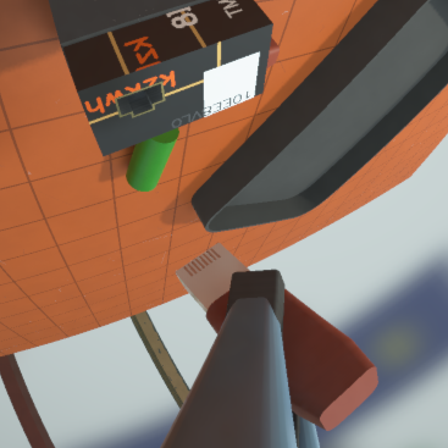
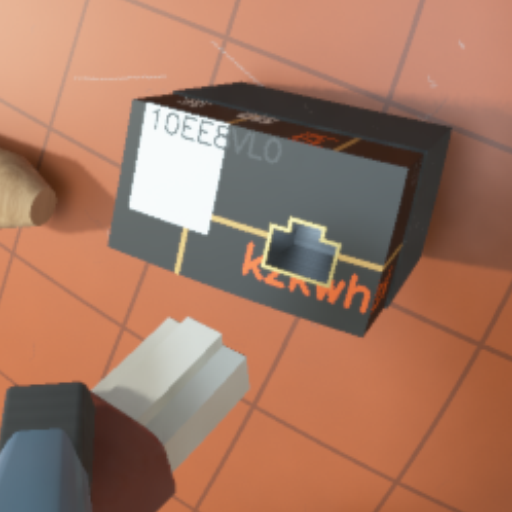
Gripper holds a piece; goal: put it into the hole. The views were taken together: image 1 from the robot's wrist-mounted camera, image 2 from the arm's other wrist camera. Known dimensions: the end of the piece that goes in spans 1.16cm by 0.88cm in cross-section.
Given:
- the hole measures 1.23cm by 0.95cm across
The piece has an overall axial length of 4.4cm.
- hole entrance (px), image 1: (140, 99)
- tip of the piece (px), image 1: (201, 265)
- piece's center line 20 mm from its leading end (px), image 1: (258, 321)
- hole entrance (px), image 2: (300, 255)
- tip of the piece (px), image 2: (210, 351)
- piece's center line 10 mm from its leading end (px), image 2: (155, 408)
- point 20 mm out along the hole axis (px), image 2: (256, 290)
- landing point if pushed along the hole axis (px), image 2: (327, 253)
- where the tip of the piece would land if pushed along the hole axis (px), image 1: (124, 110)
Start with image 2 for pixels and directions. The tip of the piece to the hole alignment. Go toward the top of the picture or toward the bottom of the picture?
down
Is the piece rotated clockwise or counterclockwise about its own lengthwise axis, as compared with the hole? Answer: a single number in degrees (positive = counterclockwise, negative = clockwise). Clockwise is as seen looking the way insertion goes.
2
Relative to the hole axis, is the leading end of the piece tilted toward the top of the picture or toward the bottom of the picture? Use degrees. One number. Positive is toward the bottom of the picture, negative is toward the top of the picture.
-27
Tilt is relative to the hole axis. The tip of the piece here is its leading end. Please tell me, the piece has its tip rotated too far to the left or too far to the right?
Too far to the right.
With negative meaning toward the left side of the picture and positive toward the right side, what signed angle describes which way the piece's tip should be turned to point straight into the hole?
-14°
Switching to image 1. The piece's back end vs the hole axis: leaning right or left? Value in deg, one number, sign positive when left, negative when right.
-12
